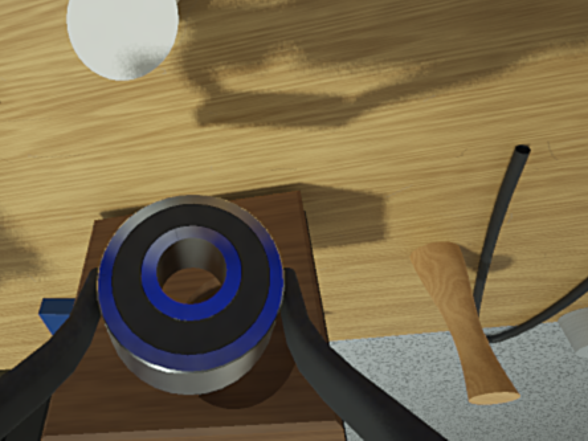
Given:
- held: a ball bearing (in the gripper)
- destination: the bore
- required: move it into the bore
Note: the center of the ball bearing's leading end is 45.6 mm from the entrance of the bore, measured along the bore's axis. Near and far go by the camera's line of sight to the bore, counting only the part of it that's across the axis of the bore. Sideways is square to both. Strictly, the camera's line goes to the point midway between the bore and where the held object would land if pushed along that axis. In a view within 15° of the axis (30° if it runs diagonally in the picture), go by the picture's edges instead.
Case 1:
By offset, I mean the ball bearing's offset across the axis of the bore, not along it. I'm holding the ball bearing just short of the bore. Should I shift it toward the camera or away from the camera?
I should shift it away from the camera.

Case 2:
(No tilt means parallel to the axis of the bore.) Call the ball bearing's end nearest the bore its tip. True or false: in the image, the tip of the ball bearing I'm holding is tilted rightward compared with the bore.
False

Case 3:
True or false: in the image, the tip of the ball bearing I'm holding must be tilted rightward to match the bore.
True

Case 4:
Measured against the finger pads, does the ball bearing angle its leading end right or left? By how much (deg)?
Left, 2 degrees
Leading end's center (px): [192, 297]
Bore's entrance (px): [235, 333]
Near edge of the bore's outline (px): [273, 394]
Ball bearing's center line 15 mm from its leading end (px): [191, 269]
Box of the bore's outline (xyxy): [174, 272, 299, 408]
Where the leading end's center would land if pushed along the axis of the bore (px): [230, 355]
